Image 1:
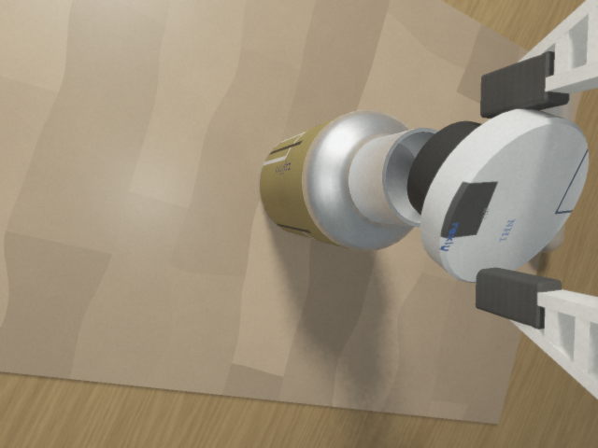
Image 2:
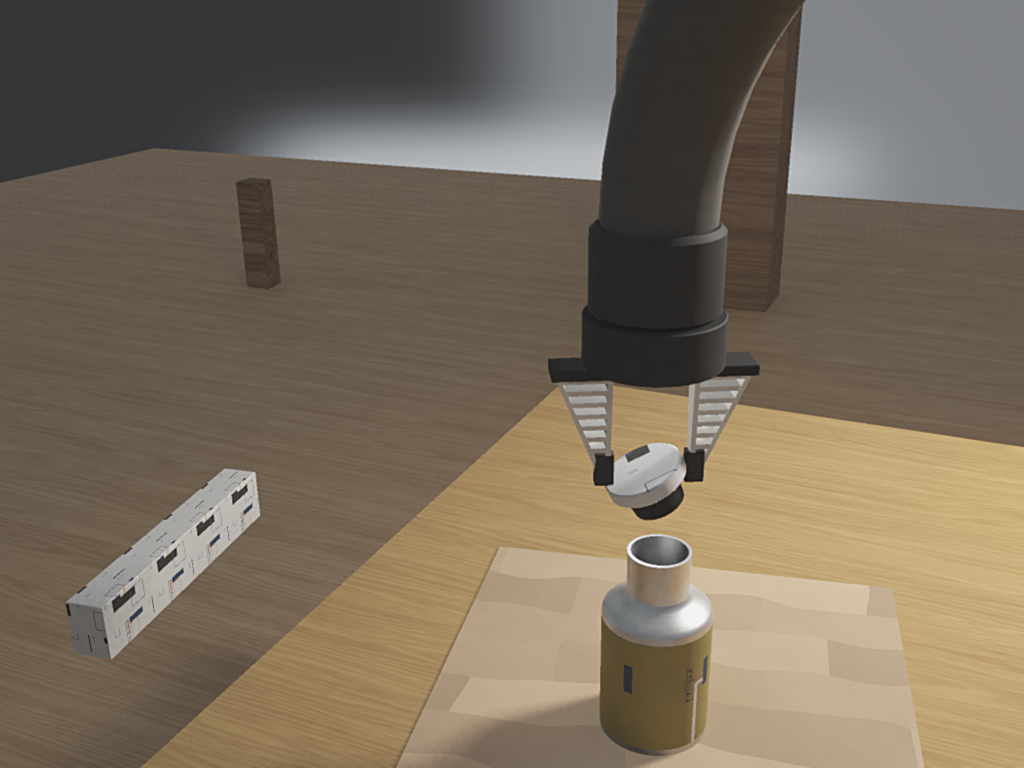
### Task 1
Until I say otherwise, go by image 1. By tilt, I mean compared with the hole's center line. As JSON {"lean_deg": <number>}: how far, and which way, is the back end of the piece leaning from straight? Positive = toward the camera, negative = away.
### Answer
{"lean_deg": -3}
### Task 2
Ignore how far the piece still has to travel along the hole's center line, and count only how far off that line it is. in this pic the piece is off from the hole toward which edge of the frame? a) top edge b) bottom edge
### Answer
a
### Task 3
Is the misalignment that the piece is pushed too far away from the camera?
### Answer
No
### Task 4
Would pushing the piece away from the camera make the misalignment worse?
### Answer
No
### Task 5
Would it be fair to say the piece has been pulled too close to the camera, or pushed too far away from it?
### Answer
pulled
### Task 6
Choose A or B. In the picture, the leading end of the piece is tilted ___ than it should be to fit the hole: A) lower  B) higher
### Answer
B
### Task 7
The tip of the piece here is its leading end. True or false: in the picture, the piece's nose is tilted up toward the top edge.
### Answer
True
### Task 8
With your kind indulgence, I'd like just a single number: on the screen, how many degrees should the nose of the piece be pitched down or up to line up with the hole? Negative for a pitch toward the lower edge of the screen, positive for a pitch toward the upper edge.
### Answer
-26°
